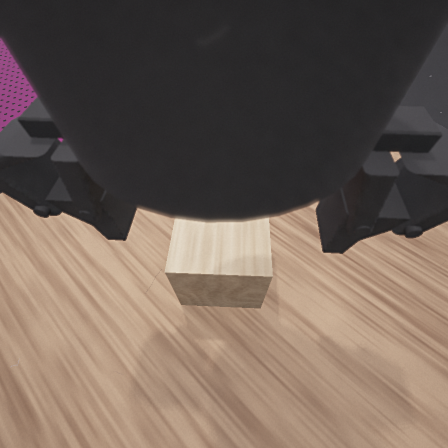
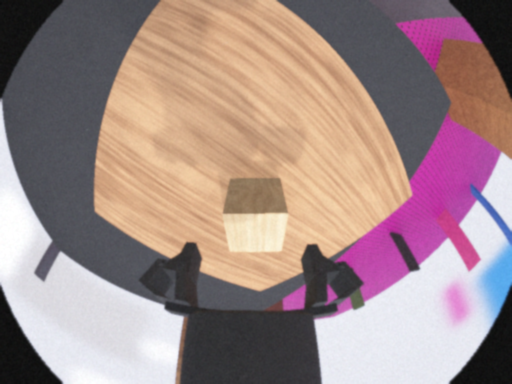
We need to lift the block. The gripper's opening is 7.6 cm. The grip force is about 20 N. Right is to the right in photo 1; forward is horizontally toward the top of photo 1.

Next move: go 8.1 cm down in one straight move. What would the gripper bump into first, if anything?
The block
